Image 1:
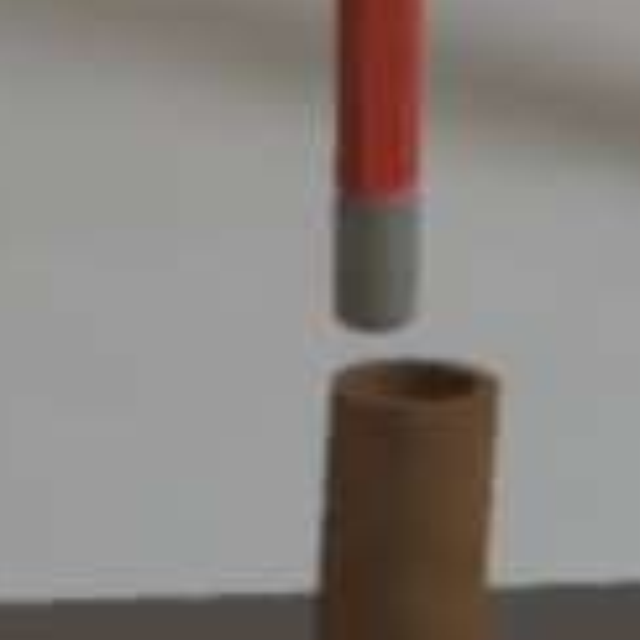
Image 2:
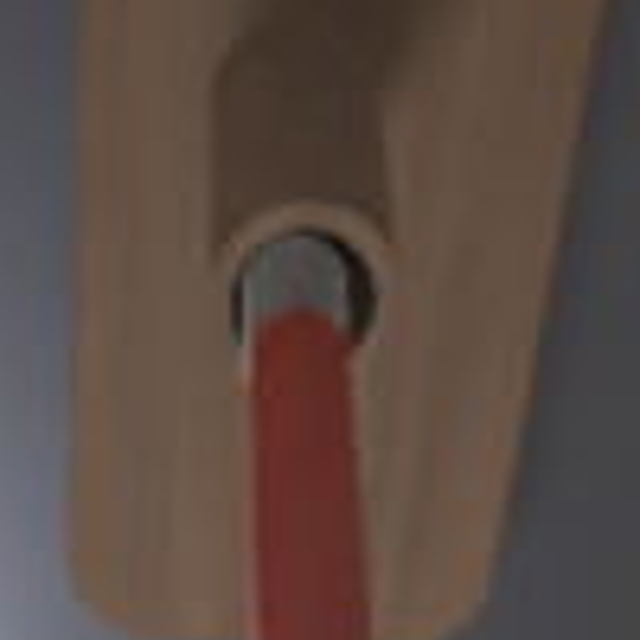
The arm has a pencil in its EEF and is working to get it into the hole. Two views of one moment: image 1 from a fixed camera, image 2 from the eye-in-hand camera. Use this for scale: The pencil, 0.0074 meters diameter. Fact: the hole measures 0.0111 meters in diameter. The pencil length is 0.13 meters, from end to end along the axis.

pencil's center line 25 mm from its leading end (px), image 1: (378, 53)
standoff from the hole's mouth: 6.0 mm
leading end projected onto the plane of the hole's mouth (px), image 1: (370, 387)
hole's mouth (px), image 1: (415, 382)
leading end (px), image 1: (375, 323)
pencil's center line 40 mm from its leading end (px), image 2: (305, 544)
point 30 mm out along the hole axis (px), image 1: (438, 59)
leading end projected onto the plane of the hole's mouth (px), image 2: (291, 247)
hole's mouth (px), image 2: (302, 305)
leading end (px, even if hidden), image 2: (293, 283)
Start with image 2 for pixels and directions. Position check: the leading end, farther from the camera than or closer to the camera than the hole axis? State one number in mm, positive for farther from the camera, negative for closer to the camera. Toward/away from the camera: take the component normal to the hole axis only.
-4.3
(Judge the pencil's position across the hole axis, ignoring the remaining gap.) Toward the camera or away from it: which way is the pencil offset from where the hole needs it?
Toward
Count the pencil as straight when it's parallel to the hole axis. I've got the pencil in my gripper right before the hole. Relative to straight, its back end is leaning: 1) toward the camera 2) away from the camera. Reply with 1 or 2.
1
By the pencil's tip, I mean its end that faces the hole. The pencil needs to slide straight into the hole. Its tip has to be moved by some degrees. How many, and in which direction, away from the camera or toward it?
3 degrees, toward the camera.
